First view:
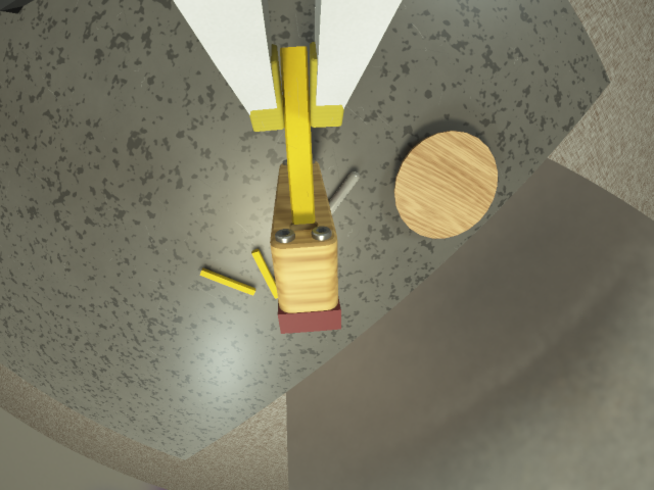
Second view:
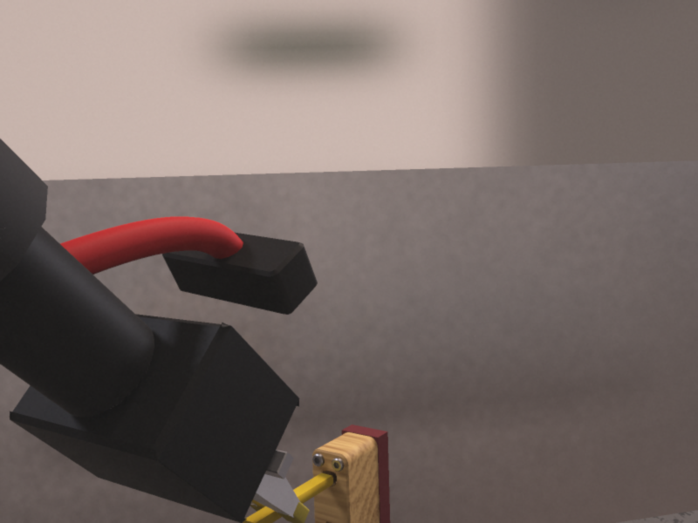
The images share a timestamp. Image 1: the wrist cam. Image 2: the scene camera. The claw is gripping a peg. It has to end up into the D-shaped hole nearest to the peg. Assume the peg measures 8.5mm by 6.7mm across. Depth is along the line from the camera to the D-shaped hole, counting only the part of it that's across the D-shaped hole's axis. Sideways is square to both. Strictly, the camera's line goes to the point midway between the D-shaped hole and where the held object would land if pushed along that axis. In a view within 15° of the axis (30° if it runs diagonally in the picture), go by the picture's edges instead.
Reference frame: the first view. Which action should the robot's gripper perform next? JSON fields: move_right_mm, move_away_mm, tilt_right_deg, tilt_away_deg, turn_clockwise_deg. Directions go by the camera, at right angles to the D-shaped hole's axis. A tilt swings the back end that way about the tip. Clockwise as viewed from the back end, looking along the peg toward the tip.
{"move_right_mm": -0.1, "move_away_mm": -0.2, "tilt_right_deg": 0, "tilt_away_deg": 0, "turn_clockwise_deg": 0}
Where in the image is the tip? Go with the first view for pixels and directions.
(303, 220)
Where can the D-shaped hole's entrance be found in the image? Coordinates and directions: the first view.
(303, 225)
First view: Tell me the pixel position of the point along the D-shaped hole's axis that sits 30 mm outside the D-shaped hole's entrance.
(298, 145)
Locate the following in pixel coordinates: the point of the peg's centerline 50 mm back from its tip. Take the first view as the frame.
(295, 80)
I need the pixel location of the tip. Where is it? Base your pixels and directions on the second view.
(326, 478)
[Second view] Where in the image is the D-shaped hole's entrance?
(328, 477)
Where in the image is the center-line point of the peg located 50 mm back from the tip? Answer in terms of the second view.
(265, 516)
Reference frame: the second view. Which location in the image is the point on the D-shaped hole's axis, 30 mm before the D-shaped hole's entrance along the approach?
(293, 498)
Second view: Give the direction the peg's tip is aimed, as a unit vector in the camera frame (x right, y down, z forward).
[0.56, -0.12, 0.82]
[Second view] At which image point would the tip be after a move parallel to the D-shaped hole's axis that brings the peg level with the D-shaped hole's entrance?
(328, 477)
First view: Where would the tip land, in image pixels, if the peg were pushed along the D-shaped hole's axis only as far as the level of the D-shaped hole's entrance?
(303, 225)
